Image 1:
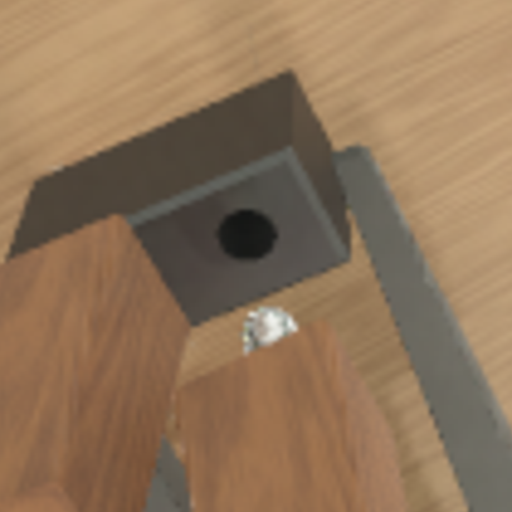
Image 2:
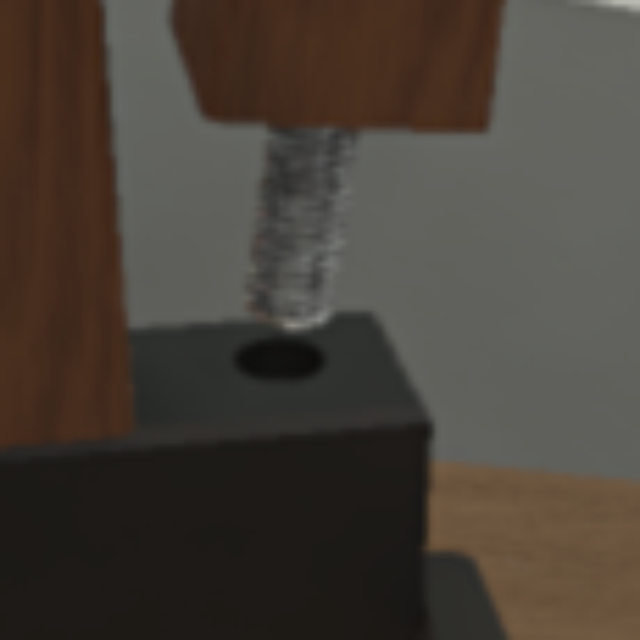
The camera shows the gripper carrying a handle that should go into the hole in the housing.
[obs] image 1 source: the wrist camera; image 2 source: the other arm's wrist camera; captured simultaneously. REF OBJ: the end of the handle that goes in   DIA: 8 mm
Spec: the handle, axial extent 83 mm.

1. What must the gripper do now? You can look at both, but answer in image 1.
Swing the handle's tail end 7° left, pivoting on its leading end. Move the handle 4 mm left and 10 mm toward the camera. Then guide it straight in.
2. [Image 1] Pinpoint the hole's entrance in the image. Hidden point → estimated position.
x=247, y=235
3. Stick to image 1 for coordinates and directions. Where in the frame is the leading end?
x=268, y=329
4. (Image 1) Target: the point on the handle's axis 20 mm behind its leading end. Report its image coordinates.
x=282, y=405
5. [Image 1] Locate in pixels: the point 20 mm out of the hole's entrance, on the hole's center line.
x=243, y=301
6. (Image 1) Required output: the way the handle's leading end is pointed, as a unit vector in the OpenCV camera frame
[-0.23, -0.46, 0.86]
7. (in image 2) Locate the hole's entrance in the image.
x=279, y=359
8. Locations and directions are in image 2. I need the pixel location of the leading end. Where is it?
x=287, y=307
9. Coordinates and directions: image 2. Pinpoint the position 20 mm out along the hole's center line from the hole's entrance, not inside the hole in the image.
x=283, y=166
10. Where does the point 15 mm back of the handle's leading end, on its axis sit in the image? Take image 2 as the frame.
x=309, y=153
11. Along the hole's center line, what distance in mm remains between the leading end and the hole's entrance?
11 mm
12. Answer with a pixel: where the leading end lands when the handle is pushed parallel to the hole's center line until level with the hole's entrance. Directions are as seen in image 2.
x=285, y=415
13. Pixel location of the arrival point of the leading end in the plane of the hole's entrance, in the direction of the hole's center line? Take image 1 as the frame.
x=269, y=292
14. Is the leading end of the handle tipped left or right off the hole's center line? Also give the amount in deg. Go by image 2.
Left, 6°
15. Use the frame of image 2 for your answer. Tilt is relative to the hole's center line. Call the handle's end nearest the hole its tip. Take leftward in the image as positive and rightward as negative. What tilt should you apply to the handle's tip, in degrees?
-6°
